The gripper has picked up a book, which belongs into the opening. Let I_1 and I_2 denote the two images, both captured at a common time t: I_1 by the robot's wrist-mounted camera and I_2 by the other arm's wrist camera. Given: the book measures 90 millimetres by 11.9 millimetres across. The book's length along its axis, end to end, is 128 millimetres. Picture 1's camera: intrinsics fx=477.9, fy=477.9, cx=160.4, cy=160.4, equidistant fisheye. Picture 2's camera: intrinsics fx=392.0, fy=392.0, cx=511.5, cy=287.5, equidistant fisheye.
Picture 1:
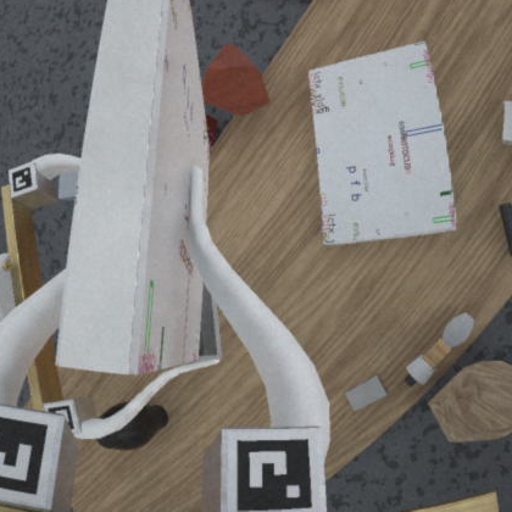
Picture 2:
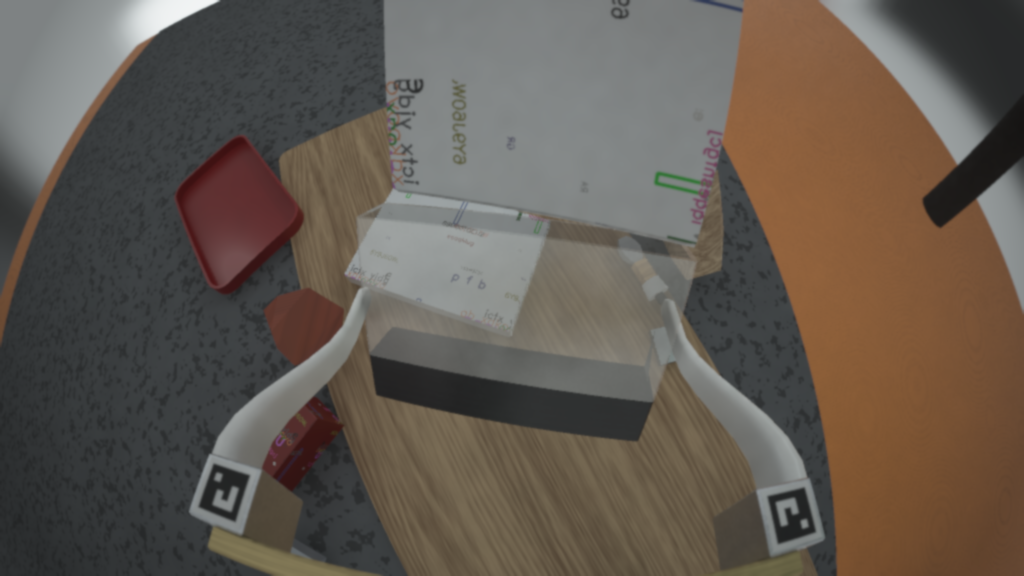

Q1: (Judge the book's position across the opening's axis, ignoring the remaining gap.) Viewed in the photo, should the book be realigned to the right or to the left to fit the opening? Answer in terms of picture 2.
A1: Left
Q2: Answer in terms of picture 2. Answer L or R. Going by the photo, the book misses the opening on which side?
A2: R
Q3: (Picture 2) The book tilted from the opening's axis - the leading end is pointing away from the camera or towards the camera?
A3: away
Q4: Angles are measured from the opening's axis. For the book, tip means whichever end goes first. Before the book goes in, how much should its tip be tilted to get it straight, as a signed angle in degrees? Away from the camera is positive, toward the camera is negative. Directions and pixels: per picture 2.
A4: -10°
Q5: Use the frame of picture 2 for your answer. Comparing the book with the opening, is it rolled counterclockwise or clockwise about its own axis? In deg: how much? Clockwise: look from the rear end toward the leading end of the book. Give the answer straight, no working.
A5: 9 degrees clockwise
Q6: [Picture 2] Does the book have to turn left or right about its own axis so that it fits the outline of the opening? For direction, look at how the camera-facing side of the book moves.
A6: right
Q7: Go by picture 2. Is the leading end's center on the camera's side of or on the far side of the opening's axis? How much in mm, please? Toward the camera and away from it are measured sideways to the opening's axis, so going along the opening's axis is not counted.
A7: 1 mm to the far side
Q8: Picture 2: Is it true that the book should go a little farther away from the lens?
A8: No
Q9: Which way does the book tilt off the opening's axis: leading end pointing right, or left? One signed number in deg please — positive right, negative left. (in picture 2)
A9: +1
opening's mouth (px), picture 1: (186, 245)
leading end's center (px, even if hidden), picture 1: (190, 249)
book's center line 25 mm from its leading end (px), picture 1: (184, 235)
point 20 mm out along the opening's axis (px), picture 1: (189, 233)
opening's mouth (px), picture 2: (523, 225)
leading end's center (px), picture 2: (536, 206)
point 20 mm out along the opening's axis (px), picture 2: (529, 156)
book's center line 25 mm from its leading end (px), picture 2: (543, 120)
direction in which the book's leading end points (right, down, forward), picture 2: [-0.04, 0.82, 0.57]
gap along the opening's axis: 6 mm
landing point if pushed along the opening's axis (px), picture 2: (535, 225)
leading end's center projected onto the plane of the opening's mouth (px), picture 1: (189, 252)
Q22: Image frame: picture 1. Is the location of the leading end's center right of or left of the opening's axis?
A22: right
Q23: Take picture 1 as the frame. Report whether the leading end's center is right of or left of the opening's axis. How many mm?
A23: 1 mm right
